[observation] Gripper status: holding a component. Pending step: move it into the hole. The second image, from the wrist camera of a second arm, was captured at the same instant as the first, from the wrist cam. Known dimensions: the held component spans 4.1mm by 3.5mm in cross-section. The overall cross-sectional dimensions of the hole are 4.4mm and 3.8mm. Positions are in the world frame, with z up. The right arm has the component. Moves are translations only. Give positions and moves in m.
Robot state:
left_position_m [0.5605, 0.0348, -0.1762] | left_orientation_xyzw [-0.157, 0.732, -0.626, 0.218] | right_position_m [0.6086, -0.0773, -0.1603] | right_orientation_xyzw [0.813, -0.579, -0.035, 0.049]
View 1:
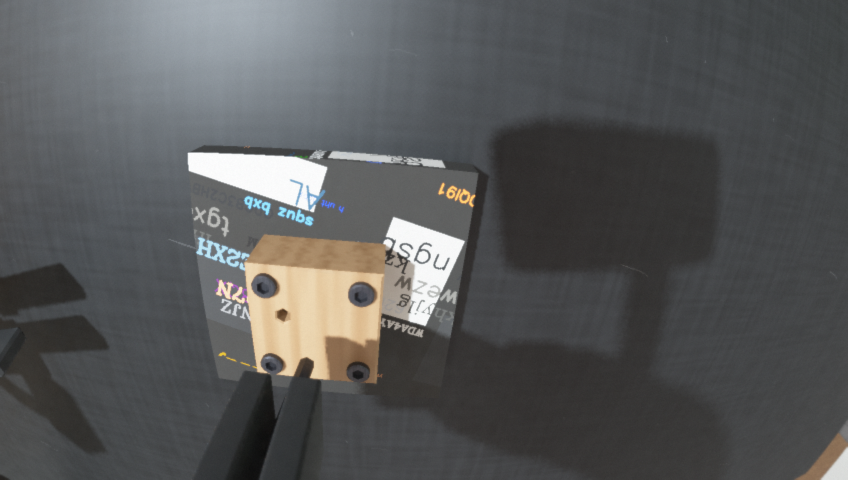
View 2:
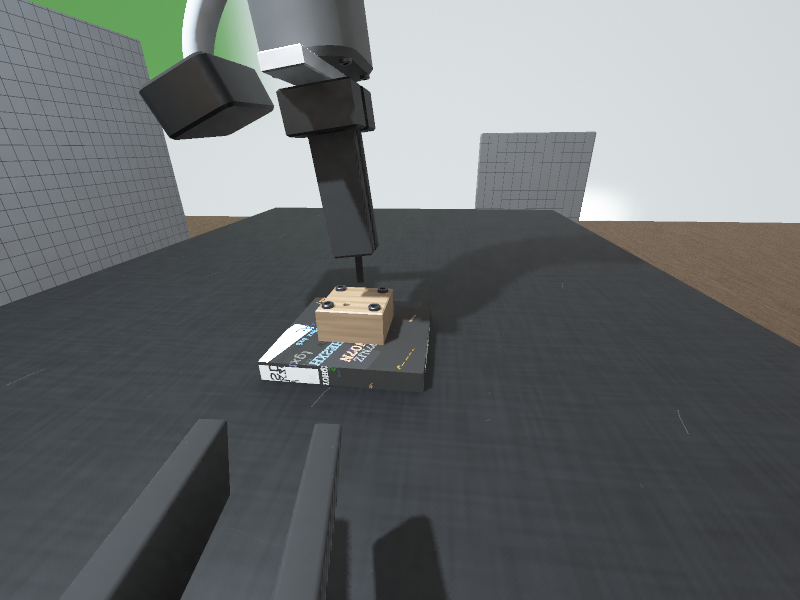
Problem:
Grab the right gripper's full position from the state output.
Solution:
[0.6086, -0.0773, -0.1603]
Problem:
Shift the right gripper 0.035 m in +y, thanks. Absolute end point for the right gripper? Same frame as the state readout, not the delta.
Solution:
[0.6086, -0.0423, -0.1603]
